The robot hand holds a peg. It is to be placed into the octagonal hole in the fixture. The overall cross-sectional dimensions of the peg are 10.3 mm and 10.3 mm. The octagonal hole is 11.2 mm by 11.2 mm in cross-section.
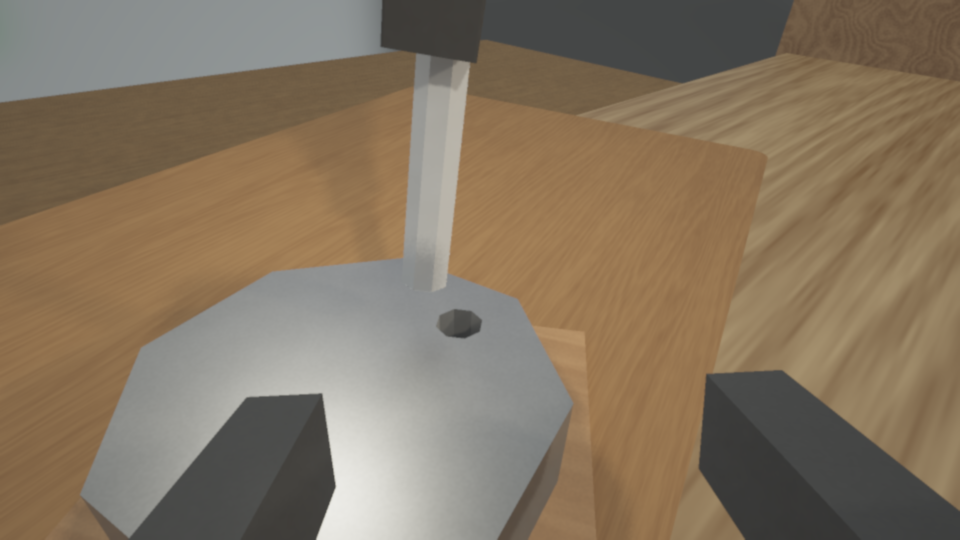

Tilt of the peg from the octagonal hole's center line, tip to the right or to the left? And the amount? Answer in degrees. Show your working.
Tip at (424, 282)
30 mm back along its center line: (435, 158)
If it were straight, that would be at (421, 163)
The difference has a component of 13.3 px to the right
At about 4.79 px/mm, that's 13.3 / 4.79 = 2.8 mm
Its top leans asin(2.8 / 30) = 5° that way, so its tip points to the left
Answer: 5° left
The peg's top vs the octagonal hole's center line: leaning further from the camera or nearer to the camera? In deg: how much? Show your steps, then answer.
If it were straight, the peg would be seen about 55° from end-on
It's seen about 62° from end-on
Its top leans 62 - 55 = 7° further from the camera, so its tip points nearer to the camera
Answer: 7° further
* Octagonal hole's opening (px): (459, 323)
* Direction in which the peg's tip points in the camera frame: [-0.12, 0.89, 0.43]
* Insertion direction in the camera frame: [-0.04, 0.83, 0.55]
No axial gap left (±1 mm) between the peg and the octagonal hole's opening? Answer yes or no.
No
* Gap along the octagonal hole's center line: 12.5 mm
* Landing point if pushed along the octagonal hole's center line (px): (425, 322)
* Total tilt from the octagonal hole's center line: 9°
